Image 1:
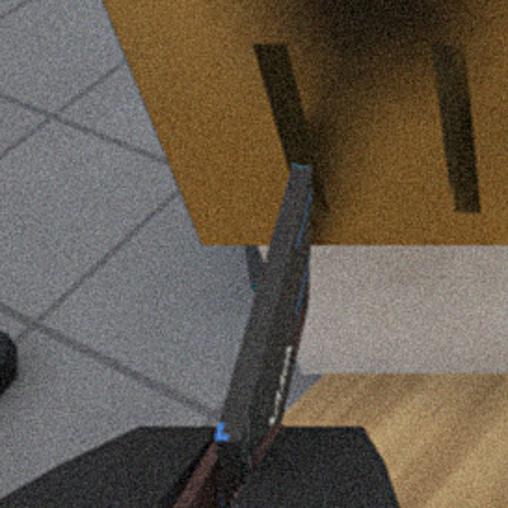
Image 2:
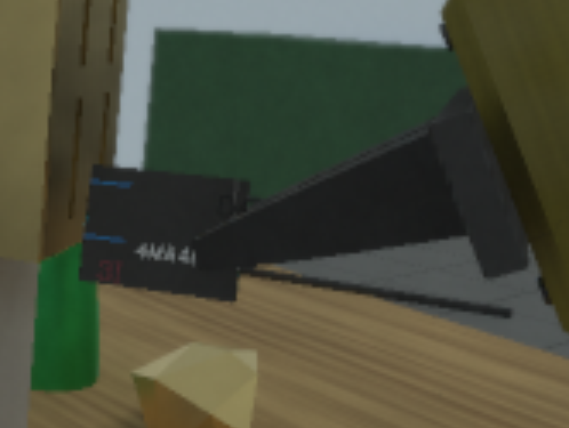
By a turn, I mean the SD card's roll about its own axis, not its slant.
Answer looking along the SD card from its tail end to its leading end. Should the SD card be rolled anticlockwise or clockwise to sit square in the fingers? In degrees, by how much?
11.1 degrees anticlockwise

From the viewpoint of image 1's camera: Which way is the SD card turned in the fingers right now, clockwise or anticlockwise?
clockwise

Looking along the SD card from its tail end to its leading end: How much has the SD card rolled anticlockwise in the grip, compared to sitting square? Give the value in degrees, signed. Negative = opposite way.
-11.1

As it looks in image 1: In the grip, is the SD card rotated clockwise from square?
yes
